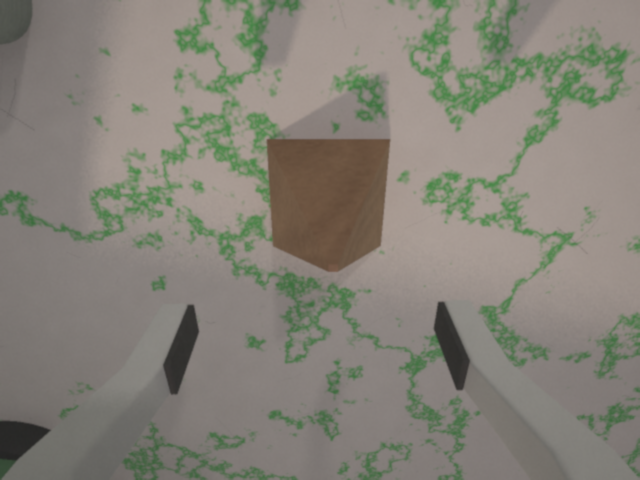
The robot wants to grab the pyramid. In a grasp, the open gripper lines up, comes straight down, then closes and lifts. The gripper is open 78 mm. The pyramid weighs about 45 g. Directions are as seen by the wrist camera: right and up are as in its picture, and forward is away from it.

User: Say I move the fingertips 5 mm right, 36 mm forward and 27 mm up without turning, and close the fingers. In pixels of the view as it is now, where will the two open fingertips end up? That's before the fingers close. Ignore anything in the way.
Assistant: (235, 235) and (424, 233)

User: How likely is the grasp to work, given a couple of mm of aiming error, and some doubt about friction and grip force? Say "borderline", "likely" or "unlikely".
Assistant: likely

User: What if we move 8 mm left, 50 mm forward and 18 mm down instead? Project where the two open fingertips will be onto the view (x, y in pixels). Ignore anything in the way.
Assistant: (211, 336) and (385, 333)

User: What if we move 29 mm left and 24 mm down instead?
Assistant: (107, 390) and (345, 386)

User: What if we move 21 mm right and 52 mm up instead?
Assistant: (261, 160) and (498, 157)

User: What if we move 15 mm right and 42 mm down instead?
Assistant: (242, 445) and (480, 442)

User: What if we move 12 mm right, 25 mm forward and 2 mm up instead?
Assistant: (248, 301) and (448, 298)

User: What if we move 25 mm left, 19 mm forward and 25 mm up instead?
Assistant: (144, 241) and (353, 238)

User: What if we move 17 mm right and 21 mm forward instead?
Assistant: (258, 307) and (465, 304)
